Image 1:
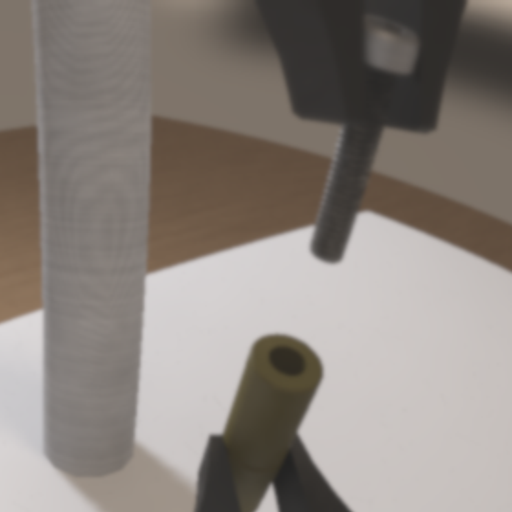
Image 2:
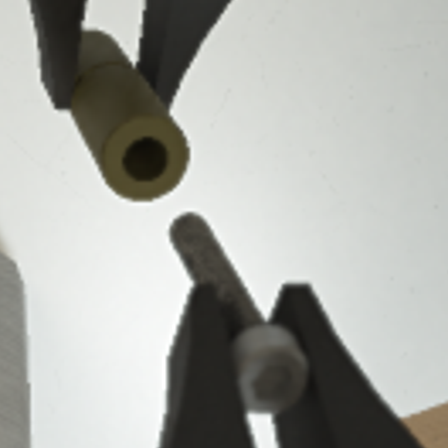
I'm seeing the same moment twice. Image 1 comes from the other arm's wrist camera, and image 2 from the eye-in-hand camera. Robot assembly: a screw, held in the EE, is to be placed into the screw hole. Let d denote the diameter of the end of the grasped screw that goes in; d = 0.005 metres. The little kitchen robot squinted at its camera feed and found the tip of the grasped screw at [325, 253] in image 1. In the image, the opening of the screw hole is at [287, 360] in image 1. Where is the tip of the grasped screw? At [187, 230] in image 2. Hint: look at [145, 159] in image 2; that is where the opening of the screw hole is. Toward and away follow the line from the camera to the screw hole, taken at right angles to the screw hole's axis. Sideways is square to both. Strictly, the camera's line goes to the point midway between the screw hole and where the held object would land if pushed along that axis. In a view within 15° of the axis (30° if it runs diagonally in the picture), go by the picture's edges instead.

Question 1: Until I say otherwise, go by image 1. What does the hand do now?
It's lined up and straight, so guide it straight in.
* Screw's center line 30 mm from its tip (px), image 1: [383, 39]
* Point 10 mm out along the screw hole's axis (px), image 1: [305, 313]
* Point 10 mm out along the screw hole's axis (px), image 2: [164, 191]
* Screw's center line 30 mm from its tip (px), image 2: [267, 374]
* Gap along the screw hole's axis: 21.0 mm
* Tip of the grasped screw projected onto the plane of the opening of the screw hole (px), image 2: [145, 159]
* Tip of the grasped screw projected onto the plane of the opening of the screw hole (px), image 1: [287, 360]
